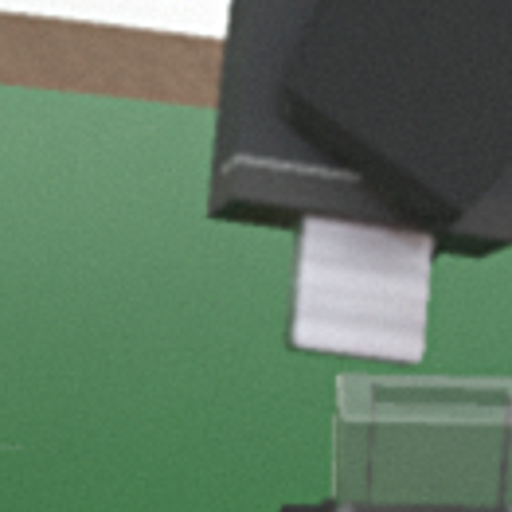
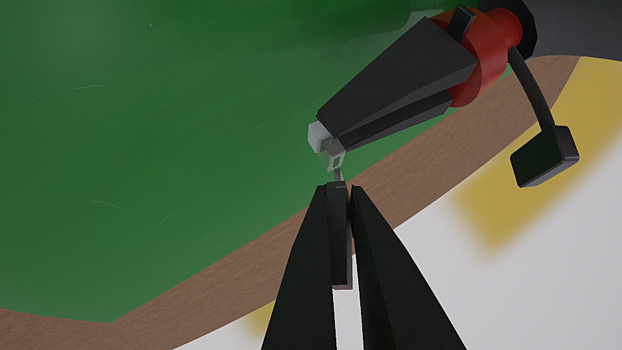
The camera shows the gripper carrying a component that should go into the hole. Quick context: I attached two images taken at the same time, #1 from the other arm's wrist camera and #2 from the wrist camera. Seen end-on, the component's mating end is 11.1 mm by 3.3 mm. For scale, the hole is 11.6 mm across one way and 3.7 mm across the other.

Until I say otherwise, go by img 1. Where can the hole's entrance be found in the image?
(442, 395)

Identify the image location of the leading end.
(352, 356)

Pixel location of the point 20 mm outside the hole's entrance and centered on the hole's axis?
(456, 166)

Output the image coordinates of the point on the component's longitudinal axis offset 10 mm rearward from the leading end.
(362, 238)

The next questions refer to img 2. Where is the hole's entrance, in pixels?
(336, 162)

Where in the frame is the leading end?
(338, 173)

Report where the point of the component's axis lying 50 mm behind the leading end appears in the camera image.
(340, 265)

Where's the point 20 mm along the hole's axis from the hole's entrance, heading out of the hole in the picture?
(356, 194)

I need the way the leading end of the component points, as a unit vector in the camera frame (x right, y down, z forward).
[0.02, -0.89, 0.45]

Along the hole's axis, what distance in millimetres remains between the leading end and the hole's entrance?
3.6 mm

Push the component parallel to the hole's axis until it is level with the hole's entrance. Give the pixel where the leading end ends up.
(335, 167)

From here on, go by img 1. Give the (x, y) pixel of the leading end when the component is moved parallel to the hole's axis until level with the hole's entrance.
(350, 395)

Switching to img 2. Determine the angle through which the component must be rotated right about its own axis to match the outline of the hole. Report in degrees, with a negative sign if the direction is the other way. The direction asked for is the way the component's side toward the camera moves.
14

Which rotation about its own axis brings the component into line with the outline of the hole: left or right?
Right

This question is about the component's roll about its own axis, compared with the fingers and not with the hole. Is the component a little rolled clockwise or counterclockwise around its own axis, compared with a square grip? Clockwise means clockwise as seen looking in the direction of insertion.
Counterclockwise

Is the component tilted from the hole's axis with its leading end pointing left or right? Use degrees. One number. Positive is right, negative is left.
27

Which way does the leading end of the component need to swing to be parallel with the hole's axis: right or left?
Left

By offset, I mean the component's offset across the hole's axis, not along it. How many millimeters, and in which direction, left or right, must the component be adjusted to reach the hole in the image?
2.0 mm, right

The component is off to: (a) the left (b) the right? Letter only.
a

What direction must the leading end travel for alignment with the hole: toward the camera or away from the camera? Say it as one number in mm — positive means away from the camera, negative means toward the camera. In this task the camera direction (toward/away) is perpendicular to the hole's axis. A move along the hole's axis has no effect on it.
-7.5

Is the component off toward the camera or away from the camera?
away from the camera

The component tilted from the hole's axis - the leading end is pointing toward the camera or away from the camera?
Away

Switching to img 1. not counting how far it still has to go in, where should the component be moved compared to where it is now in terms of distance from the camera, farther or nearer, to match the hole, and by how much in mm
farther, 1.1 mm

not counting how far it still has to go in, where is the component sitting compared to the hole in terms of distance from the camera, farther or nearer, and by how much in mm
nearer, 1.1 mm

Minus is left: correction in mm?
7.7 mm

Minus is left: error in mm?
-7.7 mm
